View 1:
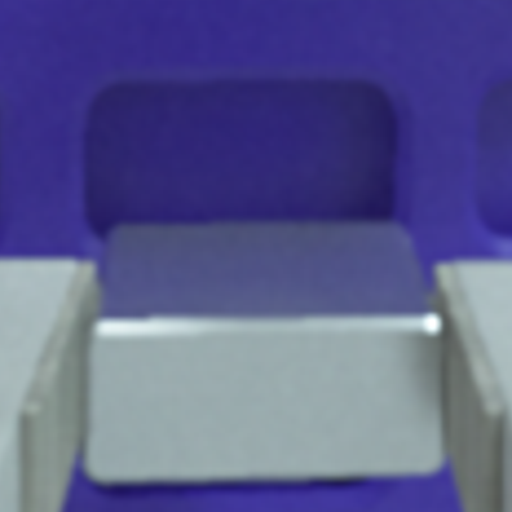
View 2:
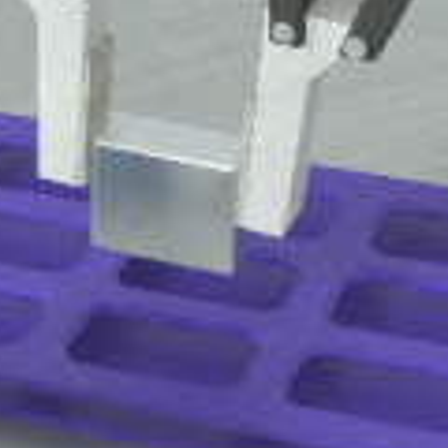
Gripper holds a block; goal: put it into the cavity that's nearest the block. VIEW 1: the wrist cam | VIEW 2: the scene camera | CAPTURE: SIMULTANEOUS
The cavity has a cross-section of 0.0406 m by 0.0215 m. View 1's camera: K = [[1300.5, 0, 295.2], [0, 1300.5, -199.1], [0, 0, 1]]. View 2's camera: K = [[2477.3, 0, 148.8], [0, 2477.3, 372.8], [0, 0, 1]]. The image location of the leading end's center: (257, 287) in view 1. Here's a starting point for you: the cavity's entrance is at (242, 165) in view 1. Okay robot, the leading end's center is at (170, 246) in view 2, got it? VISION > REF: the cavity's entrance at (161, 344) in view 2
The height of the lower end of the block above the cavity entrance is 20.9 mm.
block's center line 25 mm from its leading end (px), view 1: (266, 393)
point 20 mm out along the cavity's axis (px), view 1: (254, 214)
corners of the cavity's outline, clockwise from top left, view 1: (85, 83), (399, 81), (396, 245), (82, 252)
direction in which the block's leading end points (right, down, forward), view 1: [-0.06, -0.03, 1.00]
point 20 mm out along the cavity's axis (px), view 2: (160, 268)
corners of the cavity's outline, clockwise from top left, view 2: (94, 303), (263, 335), (232, 387), (58, 353)
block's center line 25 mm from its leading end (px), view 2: (174, 146)
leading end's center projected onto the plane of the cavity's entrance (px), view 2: (172, 325)
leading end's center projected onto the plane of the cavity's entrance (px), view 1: (244, 227)
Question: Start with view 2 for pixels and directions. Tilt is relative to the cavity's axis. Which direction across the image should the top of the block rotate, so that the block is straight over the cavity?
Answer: Left
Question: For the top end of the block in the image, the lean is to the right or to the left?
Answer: right
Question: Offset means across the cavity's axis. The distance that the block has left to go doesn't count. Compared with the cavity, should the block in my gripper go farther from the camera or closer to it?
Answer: It should go closer to the camera.
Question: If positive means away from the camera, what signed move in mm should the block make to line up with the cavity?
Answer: -7.6 mm
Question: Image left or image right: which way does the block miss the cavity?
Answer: Image right
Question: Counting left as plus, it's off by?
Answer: -2.5 mm
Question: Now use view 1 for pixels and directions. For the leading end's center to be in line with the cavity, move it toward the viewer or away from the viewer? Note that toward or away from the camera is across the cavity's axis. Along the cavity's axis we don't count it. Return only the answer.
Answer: toward
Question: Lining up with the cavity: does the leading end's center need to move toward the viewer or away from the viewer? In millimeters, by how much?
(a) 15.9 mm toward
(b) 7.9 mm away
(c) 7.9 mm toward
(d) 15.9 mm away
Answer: c
